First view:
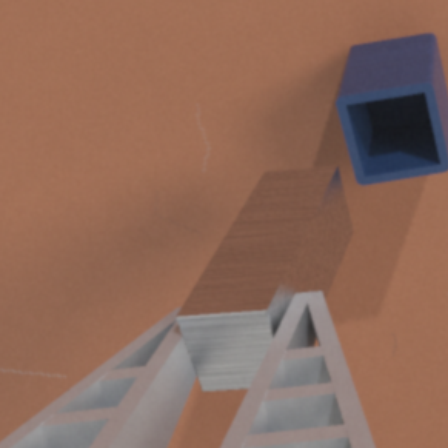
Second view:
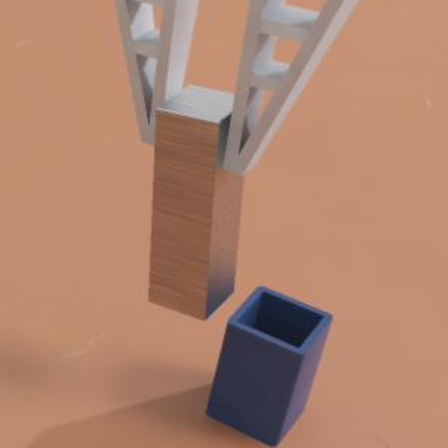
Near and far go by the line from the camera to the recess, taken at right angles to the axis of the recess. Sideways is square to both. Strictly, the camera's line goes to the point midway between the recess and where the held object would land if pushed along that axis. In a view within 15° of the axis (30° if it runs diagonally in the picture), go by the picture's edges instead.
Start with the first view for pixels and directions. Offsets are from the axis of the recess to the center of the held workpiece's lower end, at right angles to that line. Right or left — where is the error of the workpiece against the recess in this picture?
Left

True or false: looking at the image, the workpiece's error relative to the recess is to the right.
False

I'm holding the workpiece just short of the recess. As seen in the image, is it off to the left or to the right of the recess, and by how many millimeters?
To the left, 13.5 mm

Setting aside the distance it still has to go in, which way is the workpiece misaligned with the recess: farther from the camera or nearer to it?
Farther

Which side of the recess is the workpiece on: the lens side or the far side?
the far side

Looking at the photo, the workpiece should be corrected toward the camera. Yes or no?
Yes

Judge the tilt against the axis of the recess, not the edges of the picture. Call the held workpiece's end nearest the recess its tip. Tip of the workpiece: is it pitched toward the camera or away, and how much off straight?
Toward, 3°

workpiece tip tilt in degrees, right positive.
6

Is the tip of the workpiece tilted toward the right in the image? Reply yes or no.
yes

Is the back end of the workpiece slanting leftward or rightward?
It slants leftward.
